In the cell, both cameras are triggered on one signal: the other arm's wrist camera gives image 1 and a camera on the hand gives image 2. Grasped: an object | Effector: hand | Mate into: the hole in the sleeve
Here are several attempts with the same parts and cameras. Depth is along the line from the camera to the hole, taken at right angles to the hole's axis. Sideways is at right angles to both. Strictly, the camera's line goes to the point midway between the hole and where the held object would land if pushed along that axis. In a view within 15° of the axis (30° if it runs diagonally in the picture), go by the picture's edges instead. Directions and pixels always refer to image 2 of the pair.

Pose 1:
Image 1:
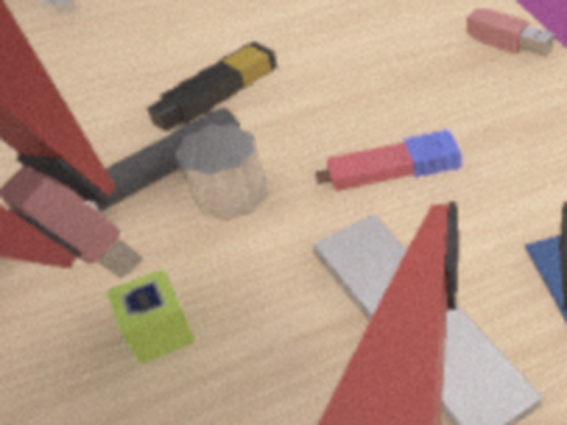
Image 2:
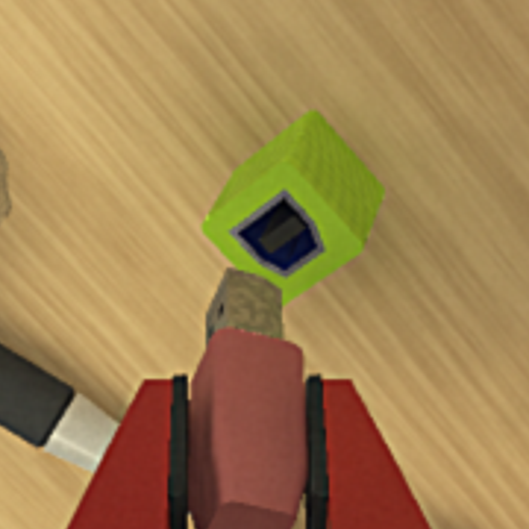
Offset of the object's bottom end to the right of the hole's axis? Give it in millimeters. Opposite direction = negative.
-0.7

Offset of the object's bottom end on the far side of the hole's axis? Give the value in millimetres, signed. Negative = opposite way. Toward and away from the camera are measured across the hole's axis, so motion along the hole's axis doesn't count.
1.7

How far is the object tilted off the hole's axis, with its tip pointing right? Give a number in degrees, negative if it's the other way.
-18

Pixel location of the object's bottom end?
x=245, y=296

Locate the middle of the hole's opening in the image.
x=281, y=237

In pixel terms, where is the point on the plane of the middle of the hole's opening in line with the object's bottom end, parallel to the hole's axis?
x=271, y=245

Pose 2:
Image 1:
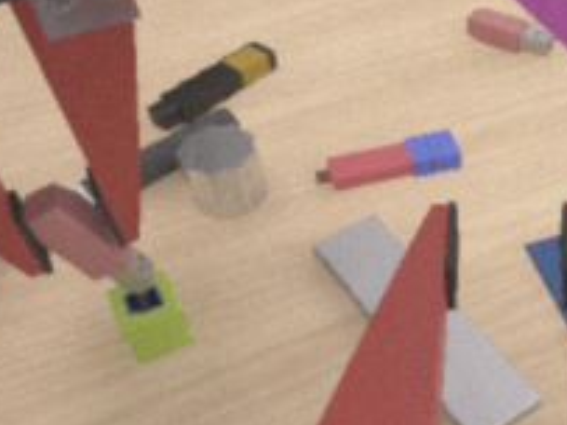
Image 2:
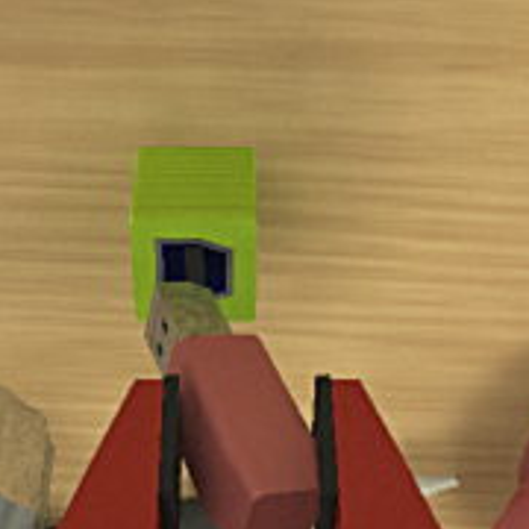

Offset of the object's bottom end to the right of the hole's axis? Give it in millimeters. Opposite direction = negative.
-2.0

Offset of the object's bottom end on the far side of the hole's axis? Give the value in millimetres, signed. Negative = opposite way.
1.0

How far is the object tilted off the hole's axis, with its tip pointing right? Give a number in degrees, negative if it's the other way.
-19

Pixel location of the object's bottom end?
x=177, y=307

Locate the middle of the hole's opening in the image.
x=194, y=272

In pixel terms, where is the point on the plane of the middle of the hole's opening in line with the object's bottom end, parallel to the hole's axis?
x=178, y=277
